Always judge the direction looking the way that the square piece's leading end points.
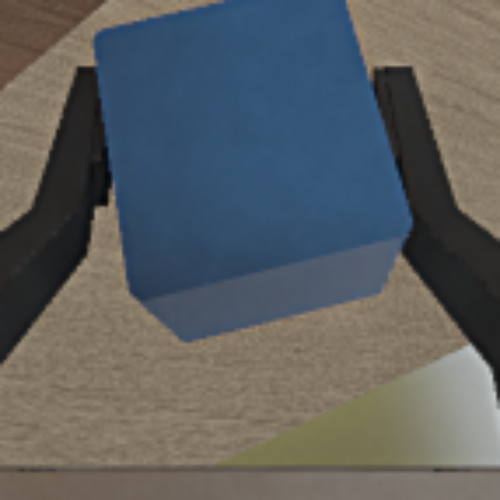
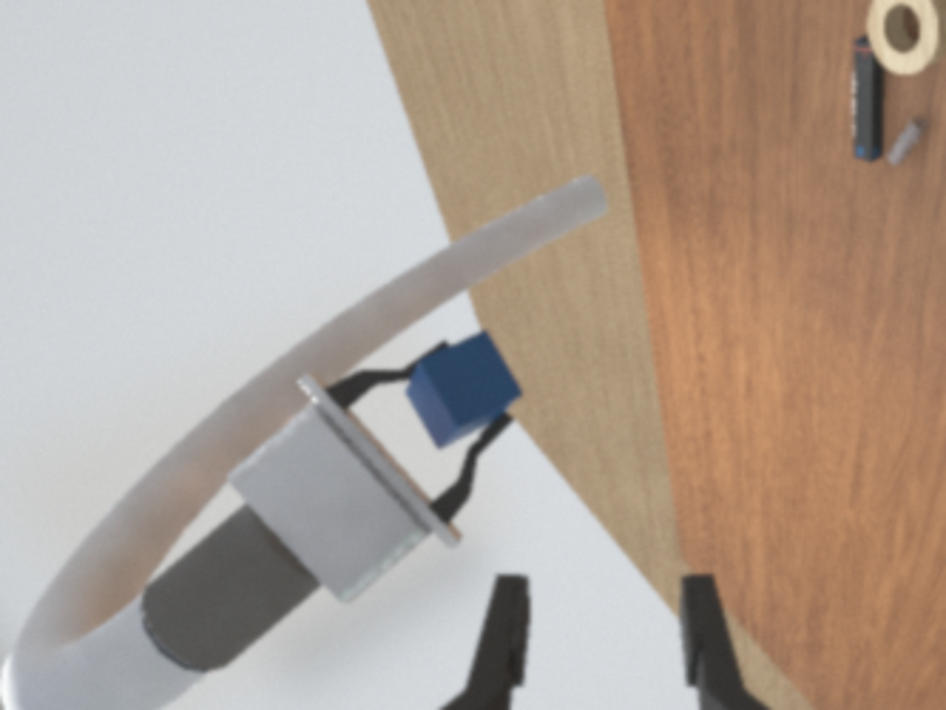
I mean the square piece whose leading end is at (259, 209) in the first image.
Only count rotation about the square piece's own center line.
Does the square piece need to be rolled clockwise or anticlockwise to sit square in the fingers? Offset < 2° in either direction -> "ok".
clockwise

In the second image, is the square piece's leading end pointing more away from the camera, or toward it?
toward

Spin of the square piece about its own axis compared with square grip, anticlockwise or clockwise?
anticlockwise
